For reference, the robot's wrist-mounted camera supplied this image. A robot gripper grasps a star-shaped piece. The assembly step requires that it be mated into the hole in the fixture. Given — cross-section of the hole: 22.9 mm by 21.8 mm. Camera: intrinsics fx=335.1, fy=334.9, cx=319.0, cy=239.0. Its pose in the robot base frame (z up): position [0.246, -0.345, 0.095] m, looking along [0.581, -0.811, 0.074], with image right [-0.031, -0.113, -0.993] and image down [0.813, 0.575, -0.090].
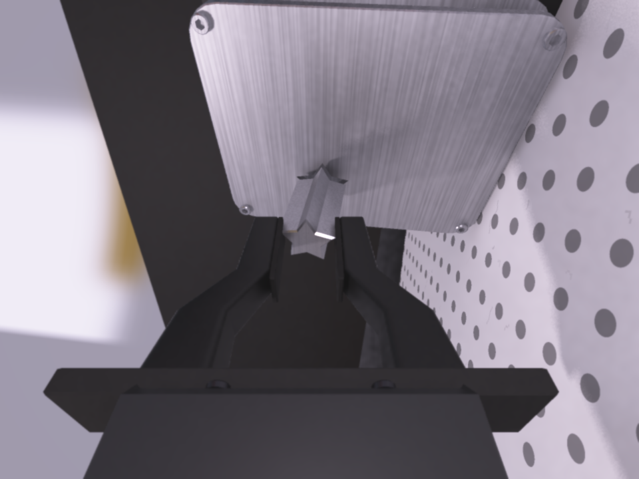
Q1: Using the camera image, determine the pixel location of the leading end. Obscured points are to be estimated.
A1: (321, 187)
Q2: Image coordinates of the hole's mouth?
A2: (322, 185)
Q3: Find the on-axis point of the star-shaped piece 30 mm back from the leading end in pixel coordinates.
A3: (308, 235)
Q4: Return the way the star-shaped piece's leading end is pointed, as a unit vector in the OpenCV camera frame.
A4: [0.17, -0.69, 0.70]
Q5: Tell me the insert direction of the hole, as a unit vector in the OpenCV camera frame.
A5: [0.12, -0.76, 0.64]
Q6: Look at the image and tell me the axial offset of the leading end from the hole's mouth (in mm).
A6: 4 mm
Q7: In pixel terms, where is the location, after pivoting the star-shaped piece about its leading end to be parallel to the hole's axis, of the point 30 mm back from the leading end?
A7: (312, 241)
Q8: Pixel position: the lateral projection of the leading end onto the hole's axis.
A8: (321, 190)
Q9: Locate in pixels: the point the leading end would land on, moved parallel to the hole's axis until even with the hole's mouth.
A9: (322, 182)
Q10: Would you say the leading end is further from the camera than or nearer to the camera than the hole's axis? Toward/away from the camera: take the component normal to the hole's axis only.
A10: nearer
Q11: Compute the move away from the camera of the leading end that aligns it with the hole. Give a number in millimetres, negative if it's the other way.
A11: 2
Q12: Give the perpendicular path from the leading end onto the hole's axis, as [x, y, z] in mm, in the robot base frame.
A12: [1.6, -0.4, 0.2]
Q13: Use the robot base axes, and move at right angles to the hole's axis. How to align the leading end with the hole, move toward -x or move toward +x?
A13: +x
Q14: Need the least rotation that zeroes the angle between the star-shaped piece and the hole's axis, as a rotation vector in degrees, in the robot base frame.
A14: [-3, 1, -5]
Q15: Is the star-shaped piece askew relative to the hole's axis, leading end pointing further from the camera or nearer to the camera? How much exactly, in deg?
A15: further, 5°
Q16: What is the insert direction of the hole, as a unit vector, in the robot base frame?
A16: [-0.26, -0.97, 0.00]
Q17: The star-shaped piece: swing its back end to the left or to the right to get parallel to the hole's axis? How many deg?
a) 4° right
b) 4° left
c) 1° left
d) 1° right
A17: a
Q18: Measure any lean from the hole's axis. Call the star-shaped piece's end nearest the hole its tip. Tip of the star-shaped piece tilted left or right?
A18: Right
